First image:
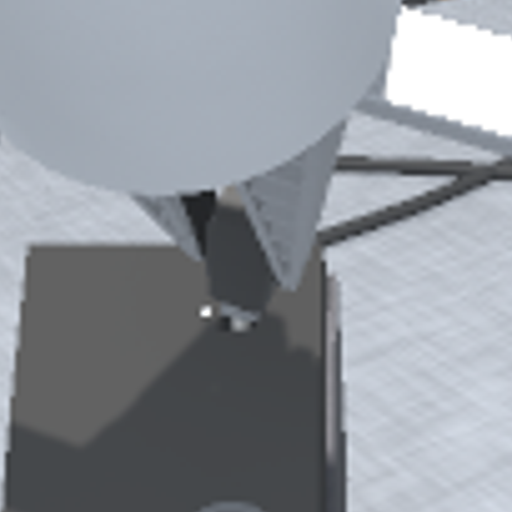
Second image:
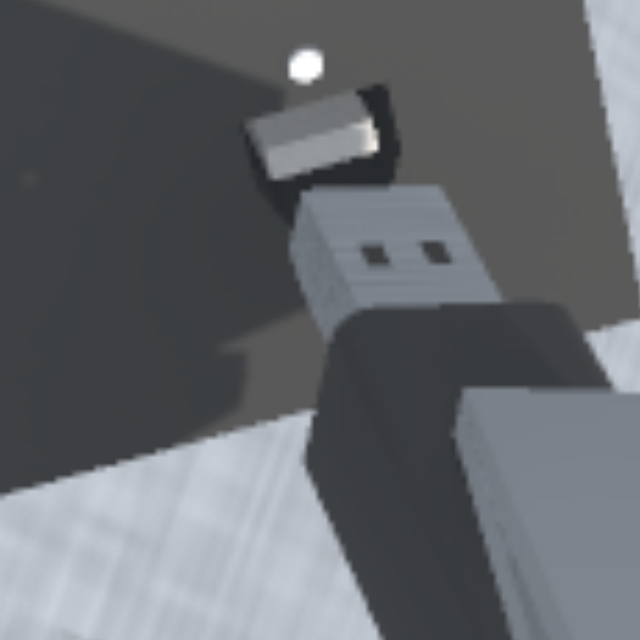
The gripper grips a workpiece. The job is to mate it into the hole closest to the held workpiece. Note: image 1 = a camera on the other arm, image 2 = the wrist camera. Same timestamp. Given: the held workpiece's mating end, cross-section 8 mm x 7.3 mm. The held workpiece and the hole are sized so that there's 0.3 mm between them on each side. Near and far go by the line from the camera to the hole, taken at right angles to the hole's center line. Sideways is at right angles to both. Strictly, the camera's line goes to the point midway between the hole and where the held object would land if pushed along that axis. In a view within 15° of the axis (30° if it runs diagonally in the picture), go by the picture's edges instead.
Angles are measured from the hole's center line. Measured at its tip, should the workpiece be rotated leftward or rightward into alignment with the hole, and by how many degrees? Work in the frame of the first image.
Rightward, 7°

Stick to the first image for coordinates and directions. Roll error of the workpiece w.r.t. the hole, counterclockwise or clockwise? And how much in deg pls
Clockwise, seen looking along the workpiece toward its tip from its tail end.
19 deg clockwise

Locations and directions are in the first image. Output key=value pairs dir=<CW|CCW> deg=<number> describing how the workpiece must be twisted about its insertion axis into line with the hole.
dir=CCW deg=19
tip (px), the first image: (244, 303)
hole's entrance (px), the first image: (238, 313)
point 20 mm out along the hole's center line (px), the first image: (226, 272)
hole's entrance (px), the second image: (326, 158)
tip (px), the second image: (358, 234)
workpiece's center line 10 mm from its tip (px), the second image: (420, 359)
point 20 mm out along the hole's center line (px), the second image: (442, 371)
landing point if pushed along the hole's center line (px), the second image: (331, 184)
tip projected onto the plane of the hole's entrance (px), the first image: (247, 313)

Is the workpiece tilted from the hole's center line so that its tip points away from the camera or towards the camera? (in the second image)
towards

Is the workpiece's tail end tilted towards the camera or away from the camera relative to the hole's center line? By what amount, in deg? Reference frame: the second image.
7 deg away
